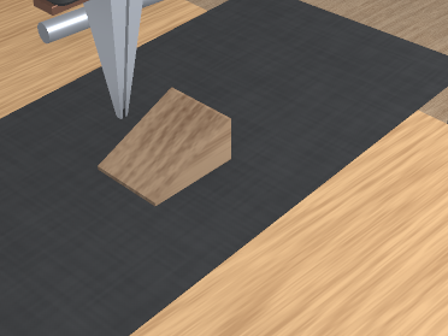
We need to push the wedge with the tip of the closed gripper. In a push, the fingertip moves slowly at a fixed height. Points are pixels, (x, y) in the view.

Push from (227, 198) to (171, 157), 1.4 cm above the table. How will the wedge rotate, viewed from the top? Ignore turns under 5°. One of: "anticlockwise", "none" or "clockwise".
clockwise
